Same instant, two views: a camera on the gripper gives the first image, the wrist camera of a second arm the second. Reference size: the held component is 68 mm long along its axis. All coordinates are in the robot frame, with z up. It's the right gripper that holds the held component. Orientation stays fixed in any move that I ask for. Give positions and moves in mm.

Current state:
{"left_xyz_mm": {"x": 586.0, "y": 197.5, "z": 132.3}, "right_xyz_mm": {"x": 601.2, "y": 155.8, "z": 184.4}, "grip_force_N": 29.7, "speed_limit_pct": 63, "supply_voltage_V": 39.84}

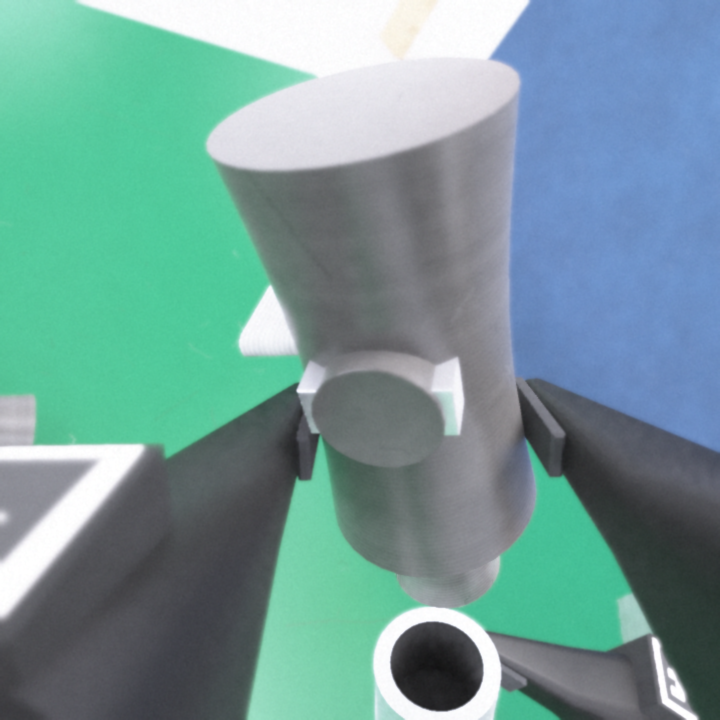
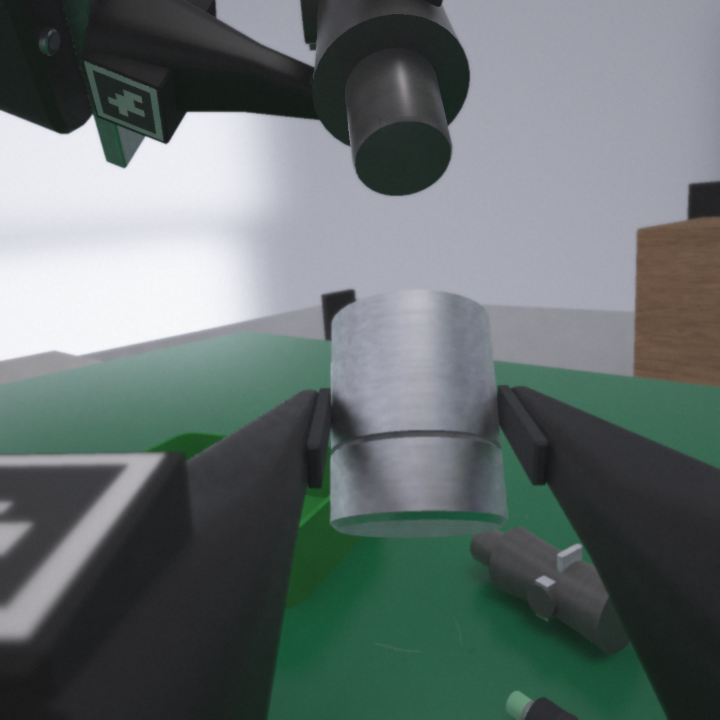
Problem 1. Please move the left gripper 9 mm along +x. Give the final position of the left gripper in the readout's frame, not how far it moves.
{"x": 595.0, "y": 197.5, "z": 132.3}

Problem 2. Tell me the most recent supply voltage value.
39.84 V
